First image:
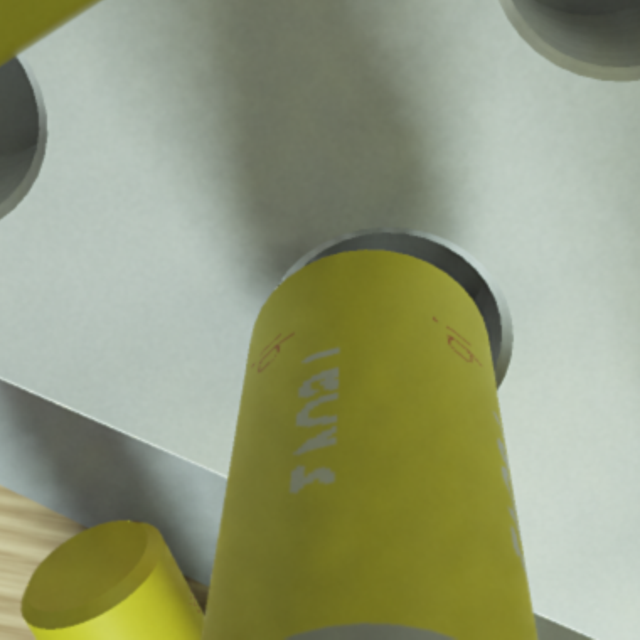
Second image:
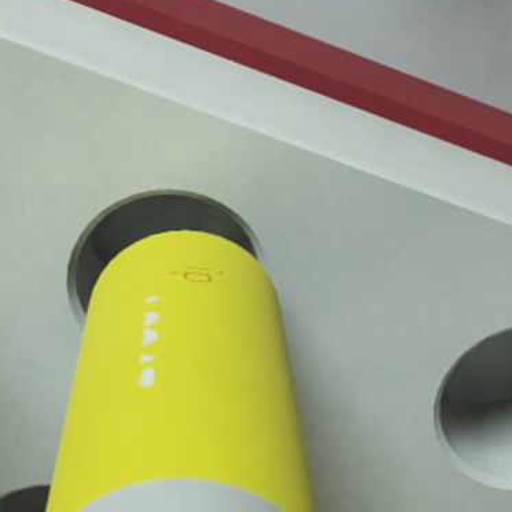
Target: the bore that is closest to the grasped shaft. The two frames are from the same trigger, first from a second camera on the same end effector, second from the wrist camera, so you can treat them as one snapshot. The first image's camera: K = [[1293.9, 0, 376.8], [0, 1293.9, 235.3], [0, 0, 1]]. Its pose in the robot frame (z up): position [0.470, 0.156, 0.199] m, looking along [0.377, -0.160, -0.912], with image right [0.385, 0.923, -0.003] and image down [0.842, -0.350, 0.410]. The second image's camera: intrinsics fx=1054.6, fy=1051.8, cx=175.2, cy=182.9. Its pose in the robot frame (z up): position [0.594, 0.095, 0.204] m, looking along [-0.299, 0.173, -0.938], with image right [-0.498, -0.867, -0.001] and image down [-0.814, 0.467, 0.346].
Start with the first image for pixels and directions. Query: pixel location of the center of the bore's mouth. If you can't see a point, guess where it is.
(387, 341)
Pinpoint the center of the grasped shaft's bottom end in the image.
(369, 348)
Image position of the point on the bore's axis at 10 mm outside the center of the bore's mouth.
(388, 386)
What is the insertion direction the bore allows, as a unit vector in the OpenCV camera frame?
[0.00, -0.41, 0.91]
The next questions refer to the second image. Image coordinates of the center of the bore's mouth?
(168, 284)
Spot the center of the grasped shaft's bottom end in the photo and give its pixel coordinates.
(184, 313)
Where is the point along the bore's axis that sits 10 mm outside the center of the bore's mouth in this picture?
(167, 316)
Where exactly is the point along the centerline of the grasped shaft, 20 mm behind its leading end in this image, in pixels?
(183, 386)
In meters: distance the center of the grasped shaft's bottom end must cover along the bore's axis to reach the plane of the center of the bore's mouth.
0.0055 m
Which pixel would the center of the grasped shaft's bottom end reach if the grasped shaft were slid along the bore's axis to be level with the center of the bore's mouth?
(184, 296)
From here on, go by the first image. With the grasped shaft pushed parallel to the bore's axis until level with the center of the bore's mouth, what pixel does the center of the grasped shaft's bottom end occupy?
(369, 324)
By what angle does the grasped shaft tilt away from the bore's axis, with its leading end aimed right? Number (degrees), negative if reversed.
-0.5
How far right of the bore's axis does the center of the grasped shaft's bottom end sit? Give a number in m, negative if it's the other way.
-0.0021
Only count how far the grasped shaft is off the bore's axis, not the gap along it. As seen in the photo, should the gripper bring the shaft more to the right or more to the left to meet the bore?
It should bring it more to the right.
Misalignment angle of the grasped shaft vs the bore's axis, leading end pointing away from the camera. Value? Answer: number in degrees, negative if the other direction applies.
-1.5
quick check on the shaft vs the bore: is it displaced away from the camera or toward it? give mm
toward the camera, 2.2 mm
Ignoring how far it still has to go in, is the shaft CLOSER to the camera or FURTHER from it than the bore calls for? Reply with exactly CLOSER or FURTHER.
CLOSER
